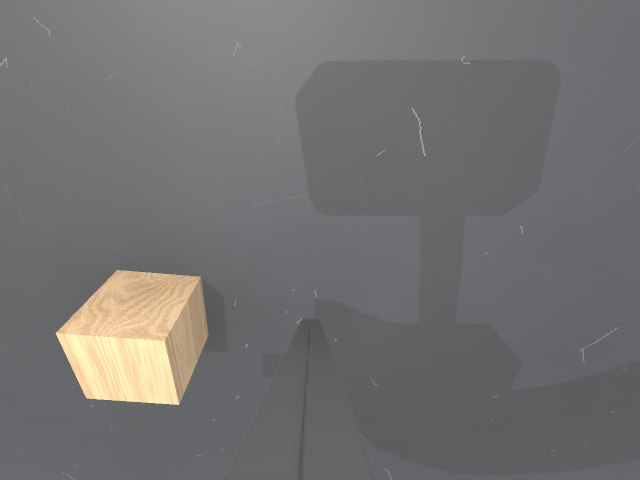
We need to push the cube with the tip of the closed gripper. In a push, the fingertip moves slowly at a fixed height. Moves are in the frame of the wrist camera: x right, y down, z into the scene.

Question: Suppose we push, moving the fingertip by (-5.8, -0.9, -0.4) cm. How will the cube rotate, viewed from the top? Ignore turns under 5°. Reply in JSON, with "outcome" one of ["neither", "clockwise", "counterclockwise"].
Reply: {"outcome": "counterclockwise"}

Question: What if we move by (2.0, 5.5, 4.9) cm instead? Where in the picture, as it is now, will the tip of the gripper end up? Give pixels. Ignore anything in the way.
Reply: (351, 404)

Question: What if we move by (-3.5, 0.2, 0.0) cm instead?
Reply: (216, 329)

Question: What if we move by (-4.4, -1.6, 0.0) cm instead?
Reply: (192, 282)

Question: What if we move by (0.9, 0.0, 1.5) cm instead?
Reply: (334, 314)

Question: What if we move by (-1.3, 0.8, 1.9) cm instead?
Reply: (282, 330)
